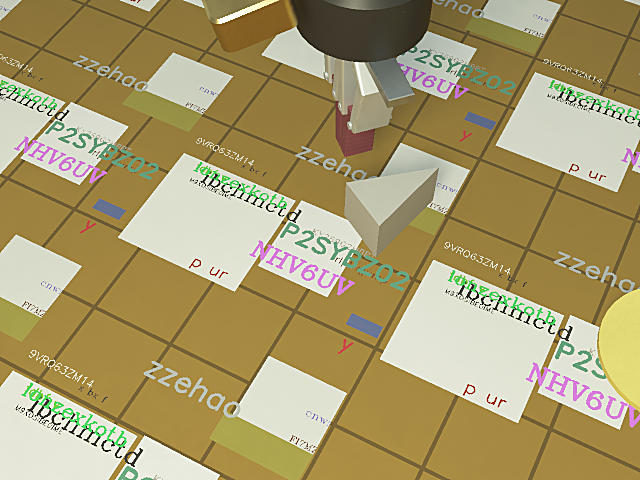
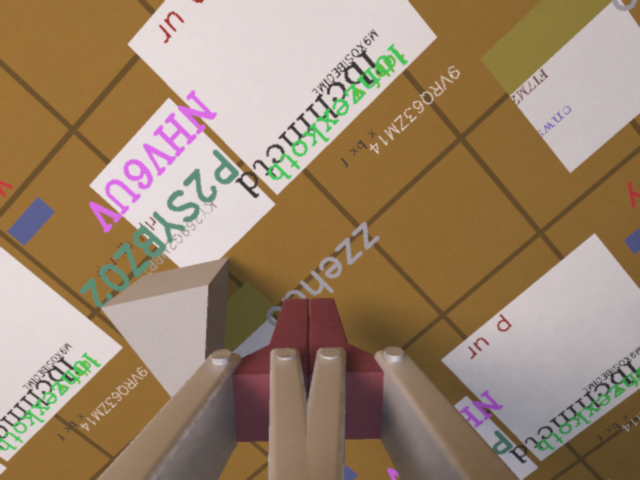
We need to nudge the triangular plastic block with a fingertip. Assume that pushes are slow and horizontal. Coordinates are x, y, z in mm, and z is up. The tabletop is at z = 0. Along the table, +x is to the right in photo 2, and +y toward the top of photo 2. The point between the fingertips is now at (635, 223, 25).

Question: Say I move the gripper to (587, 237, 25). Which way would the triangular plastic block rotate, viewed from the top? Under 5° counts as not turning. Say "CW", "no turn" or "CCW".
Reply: CCW

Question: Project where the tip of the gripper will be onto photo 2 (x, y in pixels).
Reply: (167, 283)

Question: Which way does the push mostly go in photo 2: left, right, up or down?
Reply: left

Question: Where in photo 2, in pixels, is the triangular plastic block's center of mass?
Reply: (186, 323)

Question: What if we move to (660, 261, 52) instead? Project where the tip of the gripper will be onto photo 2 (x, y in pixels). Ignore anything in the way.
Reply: (405, 231)
